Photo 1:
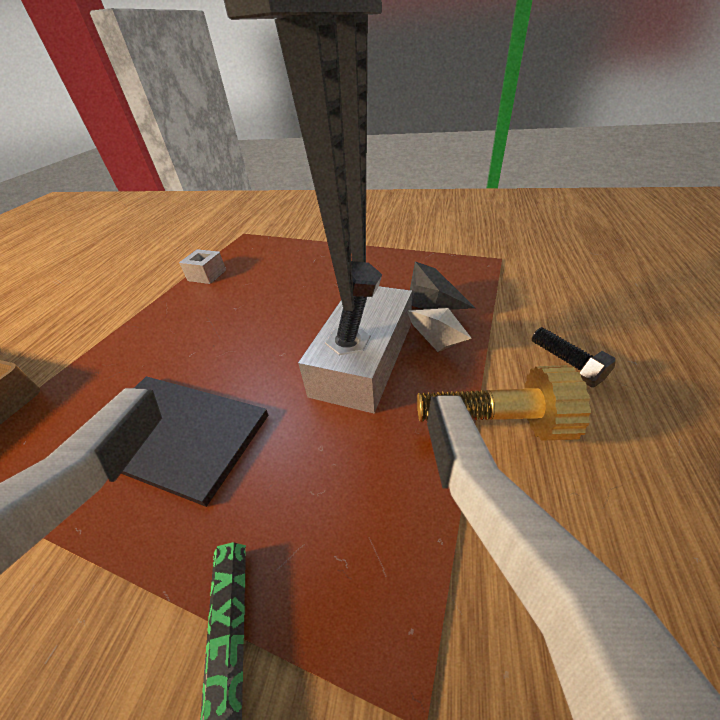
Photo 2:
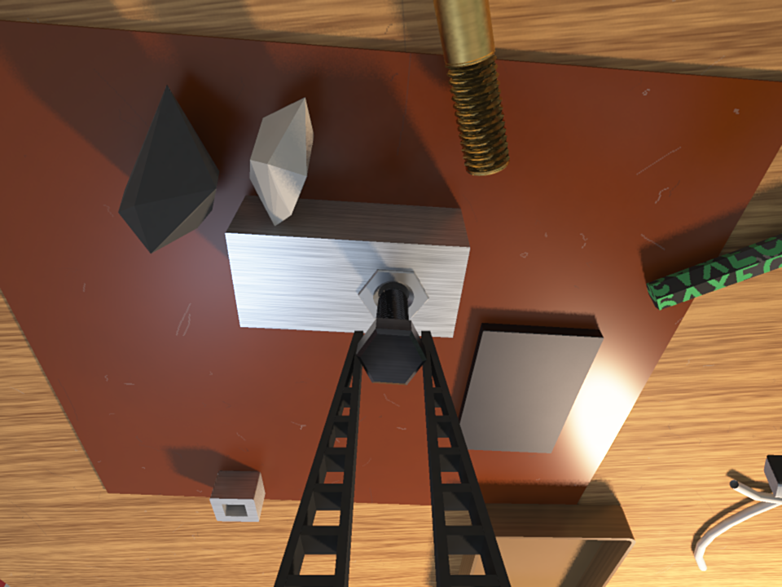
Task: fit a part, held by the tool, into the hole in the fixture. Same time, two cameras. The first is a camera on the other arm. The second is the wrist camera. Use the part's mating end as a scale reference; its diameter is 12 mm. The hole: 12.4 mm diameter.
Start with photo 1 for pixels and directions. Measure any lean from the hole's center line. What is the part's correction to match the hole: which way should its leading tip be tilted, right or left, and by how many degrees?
Right, 15 degrees

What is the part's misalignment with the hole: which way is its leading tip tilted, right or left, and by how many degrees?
Left, 15 degrees

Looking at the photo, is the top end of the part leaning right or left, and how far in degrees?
Right, 15°

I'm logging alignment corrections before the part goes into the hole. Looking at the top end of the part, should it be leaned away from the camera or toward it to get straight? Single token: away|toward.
away
